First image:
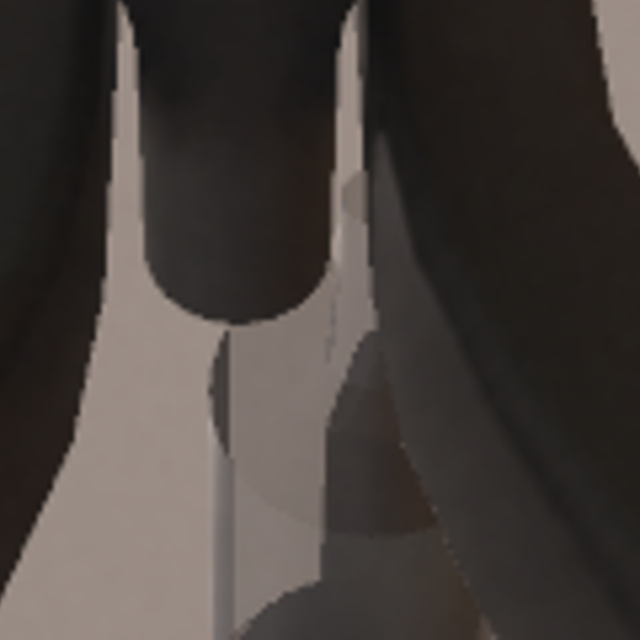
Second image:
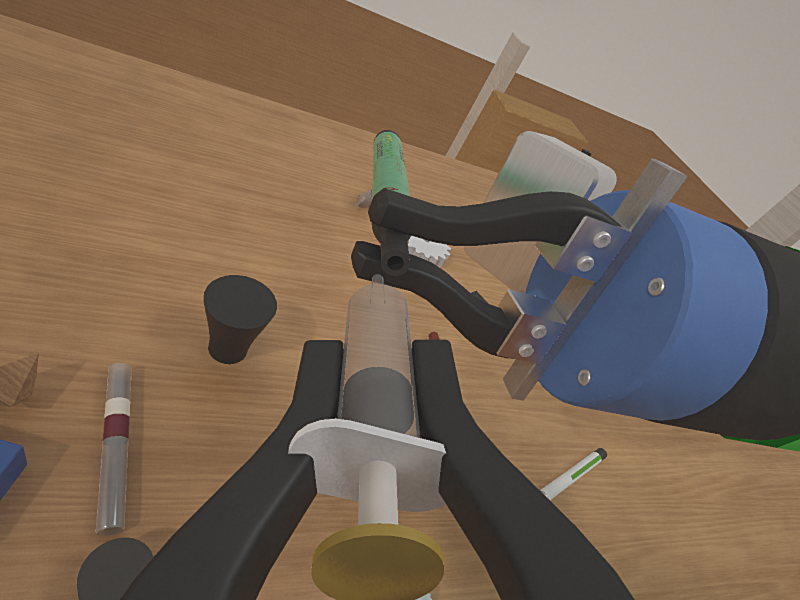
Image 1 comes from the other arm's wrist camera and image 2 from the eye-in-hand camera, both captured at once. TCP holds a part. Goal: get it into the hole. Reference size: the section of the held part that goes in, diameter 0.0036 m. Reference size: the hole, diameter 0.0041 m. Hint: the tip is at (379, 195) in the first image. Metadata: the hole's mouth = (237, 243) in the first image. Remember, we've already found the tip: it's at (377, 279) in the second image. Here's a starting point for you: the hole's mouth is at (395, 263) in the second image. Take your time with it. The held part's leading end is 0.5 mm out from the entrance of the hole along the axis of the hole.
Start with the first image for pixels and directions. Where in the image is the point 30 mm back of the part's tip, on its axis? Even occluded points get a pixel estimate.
(356, 579)

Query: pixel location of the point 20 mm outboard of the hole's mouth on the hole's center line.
(237, 514)

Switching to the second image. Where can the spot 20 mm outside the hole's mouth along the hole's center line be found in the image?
(398, 306)

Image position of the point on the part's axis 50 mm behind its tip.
(377, 429)

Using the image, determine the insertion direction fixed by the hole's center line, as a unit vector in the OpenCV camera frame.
[-0.03, -0.54, 0.84]

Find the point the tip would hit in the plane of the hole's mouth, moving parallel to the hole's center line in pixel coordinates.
(377, 278)

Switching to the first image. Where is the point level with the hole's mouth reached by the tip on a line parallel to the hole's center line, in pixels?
(379, 187)

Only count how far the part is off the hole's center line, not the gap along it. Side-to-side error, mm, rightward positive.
5.5 mm

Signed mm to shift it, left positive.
5.5 mm

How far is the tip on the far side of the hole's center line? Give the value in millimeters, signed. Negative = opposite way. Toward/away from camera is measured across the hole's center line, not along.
2.9
